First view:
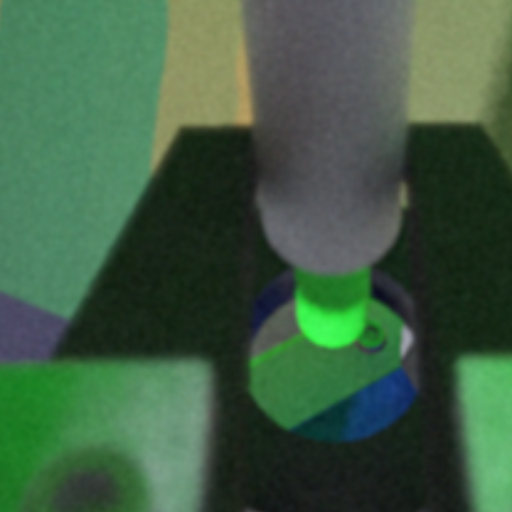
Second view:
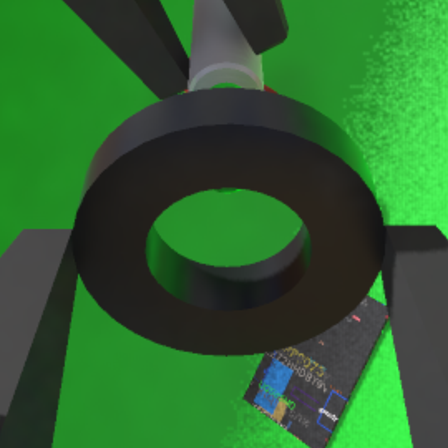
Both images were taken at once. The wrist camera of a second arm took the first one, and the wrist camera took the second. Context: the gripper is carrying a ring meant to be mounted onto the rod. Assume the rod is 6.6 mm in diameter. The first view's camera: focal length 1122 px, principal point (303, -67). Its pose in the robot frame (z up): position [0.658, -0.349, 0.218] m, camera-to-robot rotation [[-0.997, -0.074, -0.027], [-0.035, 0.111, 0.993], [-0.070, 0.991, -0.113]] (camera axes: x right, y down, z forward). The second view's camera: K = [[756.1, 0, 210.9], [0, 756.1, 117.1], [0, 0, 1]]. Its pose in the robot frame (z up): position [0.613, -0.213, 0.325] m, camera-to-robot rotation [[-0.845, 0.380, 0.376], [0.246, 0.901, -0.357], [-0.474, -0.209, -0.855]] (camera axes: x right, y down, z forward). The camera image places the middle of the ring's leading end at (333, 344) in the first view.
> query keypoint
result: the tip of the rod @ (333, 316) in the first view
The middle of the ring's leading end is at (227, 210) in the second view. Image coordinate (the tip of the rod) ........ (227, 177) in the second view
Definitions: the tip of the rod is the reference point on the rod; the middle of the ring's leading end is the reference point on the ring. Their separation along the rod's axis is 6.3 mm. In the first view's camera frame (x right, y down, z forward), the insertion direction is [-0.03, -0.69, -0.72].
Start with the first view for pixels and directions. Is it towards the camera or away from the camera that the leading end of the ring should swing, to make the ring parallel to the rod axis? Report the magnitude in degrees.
0 degrees
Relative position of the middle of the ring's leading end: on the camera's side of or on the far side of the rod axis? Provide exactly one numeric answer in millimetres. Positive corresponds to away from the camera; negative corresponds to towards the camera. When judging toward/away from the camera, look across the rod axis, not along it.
0.0
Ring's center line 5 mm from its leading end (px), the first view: (334, 365)
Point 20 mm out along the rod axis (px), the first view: (334, 399)
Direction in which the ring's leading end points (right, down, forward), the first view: [-0.03, -0.69, -0.72]
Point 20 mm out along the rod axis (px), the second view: (229, 297)
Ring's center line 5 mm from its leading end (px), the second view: (228, 239)
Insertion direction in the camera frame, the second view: [0.01, -0.55, 0.83]
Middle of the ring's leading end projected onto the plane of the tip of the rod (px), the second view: (227, 177)
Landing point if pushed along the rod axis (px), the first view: (333, 316)
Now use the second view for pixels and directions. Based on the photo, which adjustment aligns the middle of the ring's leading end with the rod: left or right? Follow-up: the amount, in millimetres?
0.0 mm
